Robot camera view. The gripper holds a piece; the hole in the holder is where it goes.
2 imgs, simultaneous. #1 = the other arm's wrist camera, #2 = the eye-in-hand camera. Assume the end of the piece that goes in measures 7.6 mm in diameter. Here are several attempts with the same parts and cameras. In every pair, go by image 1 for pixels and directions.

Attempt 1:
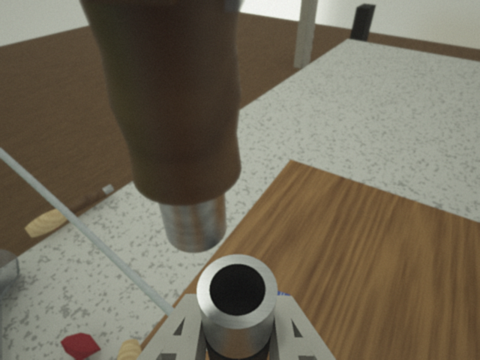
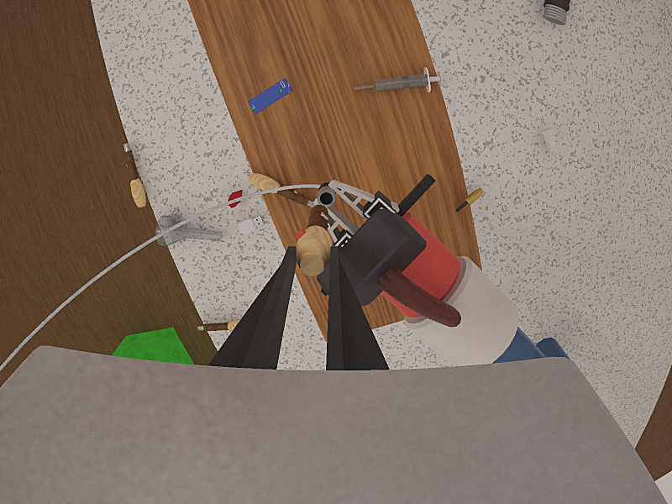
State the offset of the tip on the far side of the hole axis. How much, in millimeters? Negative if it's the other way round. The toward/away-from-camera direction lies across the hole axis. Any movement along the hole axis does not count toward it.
1
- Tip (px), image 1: [196, 229]

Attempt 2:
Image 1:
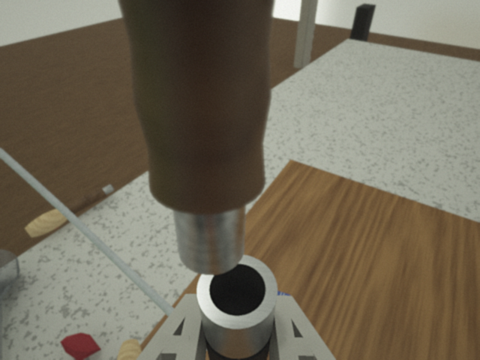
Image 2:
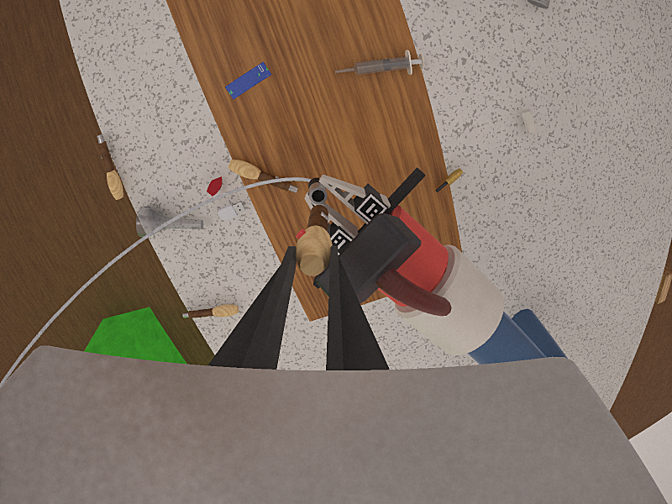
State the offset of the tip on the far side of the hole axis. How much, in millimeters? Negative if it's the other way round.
-3
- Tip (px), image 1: [212, 250]
